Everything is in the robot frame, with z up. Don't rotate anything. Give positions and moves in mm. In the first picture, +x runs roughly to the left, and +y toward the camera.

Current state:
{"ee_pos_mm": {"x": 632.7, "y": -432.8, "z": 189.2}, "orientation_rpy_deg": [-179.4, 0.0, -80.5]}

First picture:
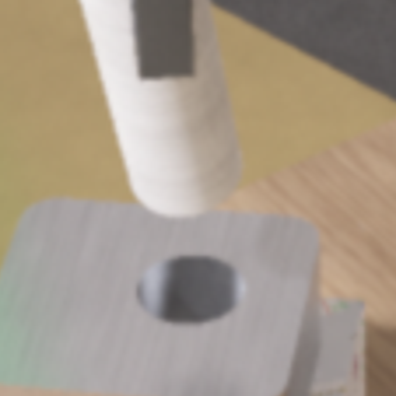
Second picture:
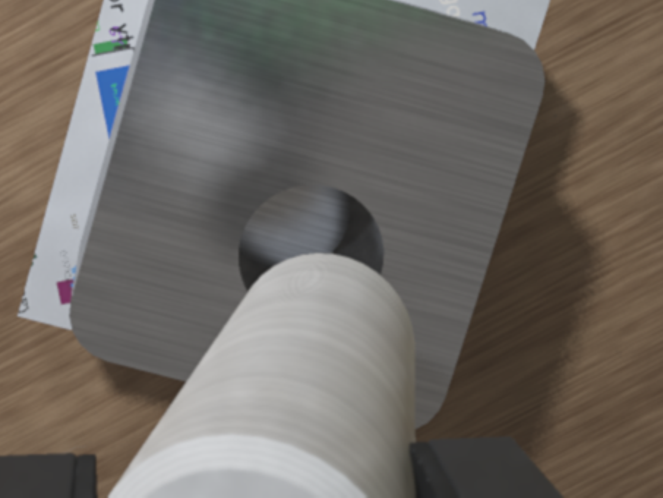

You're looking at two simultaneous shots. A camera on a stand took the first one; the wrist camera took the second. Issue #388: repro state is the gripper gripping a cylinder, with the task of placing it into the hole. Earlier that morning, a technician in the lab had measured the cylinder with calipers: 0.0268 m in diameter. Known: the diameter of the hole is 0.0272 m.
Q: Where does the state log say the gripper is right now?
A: {"x": 632.7, "y": -432.8, "z": 189.2}

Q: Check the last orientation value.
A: [-179.4, 0.0, -80.5]

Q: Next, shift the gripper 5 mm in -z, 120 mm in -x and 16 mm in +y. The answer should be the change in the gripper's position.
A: {"x": -120.0, "y": 16.0, "z": -5.0}
